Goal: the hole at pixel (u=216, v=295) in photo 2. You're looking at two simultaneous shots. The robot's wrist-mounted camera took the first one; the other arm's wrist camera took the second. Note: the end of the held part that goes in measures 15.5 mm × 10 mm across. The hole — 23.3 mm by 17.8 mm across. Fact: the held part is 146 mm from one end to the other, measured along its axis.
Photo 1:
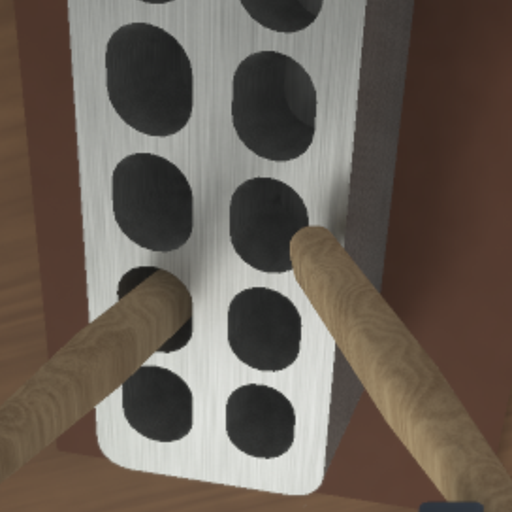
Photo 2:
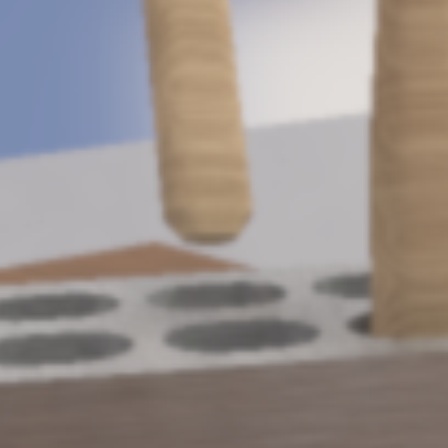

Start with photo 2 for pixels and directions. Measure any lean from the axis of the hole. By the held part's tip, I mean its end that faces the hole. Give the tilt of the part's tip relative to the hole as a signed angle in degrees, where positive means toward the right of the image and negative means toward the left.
+4°
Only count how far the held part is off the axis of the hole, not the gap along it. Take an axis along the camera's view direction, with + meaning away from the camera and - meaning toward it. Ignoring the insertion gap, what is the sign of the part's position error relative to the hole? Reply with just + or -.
+
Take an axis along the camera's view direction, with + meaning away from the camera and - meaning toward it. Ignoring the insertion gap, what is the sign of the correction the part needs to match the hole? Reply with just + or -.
-
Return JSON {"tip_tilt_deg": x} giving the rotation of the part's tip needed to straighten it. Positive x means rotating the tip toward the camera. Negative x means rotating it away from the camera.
{"tip_tilt_deg": -32}
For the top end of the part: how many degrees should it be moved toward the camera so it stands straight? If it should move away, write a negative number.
+32°
